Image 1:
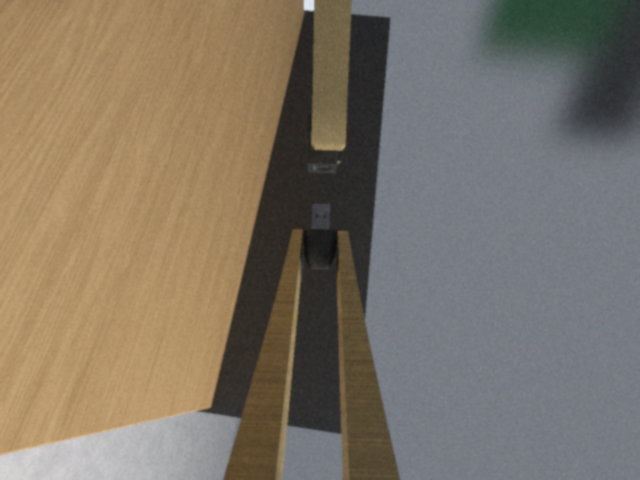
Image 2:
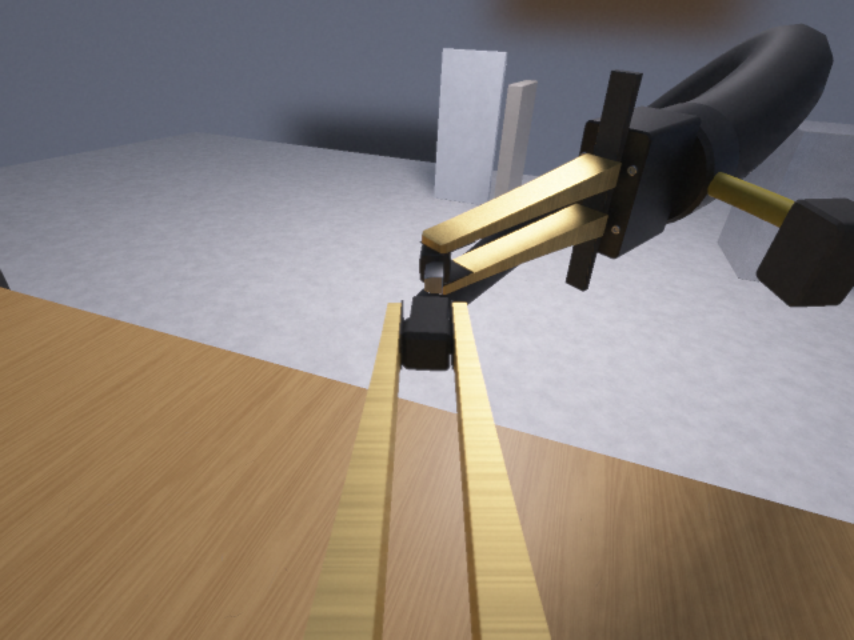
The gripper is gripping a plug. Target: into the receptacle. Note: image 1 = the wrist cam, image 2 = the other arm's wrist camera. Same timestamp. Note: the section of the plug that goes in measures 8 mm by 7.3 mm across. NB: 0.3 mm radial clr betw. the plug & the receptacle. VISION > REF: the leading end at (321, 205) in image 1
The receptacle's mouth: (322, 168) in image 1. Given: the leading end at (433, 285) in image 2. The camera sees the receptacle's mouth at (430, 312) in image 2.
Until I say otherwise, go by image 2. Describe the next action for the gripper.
It's lined up and straight, so guide it straight in.
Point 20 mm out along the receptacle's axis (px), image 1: (320, 209)
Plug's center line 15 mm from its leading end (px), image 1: (320, 237)
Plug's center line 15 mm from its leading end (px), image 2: (435, 266)
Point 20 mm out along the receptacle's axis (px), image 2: (433, 282)
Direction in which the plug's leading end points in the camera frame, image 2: [-0.07, 0.60, -0.80]
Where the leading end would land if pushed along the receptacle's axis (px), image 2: (430, 312)
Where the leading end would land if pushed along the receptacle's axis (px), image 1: (322, 168)
